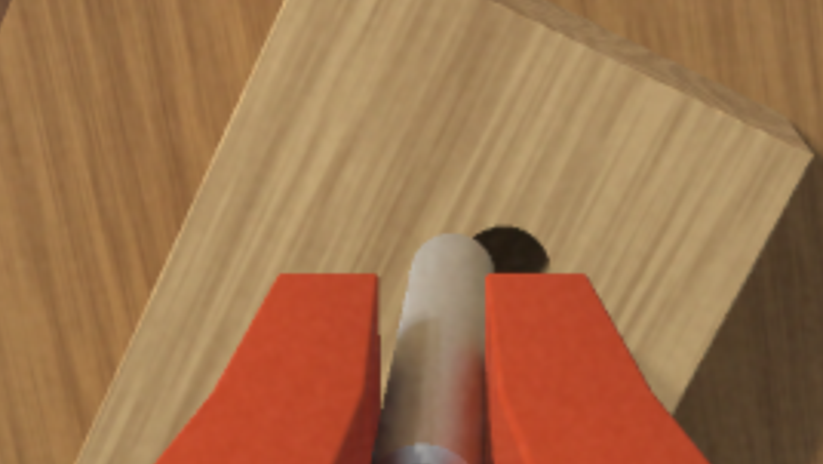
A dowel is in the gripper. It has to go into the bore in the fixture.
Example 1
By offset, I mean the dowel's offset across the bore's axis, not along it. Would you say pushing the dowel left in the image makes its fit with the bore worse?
Yes

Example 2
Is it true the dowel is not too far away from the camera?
Yes

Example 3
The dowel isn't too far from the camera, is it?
No, it isn't.
